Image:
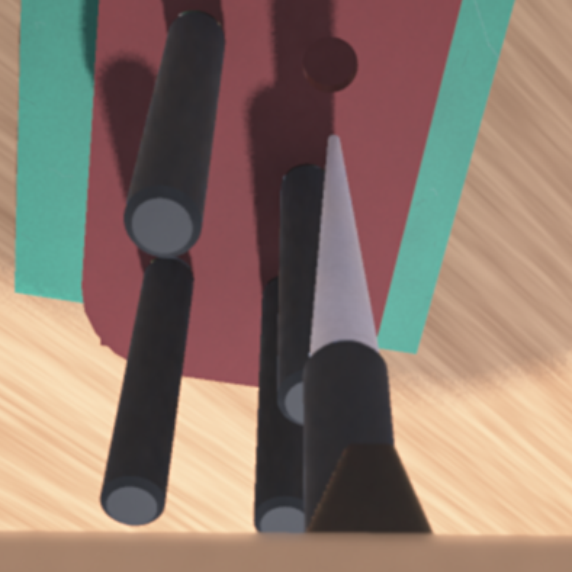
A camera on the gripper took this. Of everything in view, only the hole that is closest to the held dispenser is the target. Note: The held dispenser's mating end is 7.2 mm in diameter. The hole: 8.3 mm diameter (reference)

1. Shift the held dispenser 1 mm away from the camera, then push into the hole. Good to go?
Not yet. Swing the held dispenser's rear end 4 degrees toward the camera, pivoting on its leading end. Then make that move, and push it straight in.
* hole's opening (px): (330, 65)
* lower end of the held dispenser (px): (333, 140)
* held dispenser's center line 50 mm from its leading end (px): (345, 380)
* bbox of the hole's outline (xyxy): [302, 36, 358, 92]
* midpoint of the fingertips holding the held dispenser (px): (369, 553)
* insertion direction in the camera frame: [-0.04, -0.64, 0.77]
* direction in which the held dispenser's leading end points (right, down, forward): [-0.04, -0.69, 0.72]
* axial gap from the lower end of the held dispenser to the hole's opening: 30 mm
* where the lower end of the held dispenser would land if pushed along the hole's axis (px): (328, 59)
